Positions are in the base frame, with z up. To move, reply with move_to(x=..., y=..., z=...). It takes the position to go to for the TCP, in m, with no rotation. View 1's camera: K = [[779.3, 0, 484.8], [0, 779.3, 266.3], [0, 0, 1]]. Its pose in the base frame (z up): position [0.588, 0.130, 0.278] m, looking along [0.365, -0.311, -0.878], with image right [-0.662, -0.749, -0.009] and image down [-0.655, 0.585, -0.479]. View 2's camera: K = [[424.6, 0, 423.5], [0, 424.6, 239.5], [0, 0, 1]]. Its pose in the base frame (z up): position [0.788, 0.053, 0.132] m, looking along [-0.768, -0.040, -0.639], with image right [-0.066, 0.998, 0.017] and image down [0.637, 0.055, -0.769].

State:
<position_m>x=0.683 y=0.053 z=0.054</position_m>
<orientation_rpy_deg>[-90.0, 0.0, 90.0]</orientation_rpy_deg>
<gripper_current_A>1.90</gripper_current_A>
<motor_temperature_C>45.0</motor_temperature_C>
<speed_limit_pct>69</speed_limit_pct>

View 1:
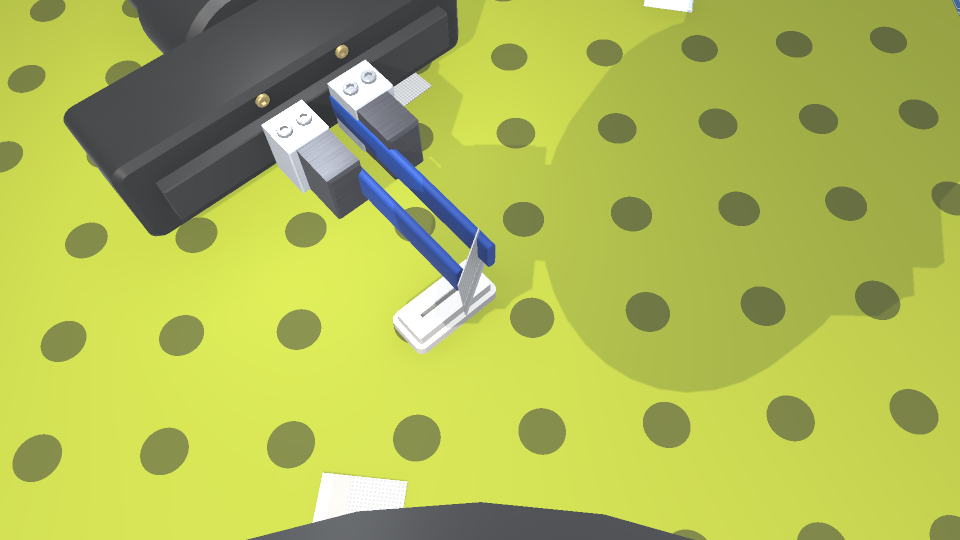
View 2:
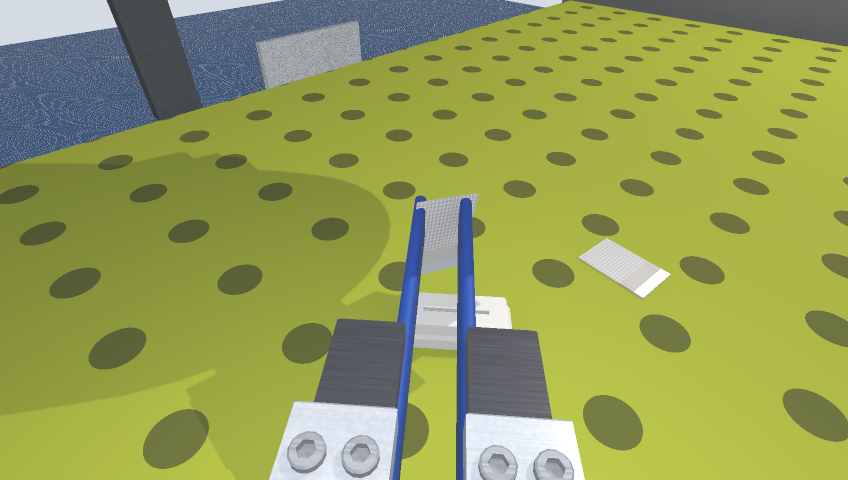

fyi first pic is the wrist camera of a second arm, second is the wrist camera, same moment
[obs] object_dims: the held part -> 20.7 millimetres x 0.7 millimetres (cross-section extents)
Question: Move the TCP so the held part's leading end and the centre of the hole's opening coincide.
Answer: move_to(x=0.691, y=0.061, z=0.045)
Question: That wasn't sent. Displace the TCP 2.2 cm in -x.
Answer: move_to(x=0.661, y=0.053, z=0.054)
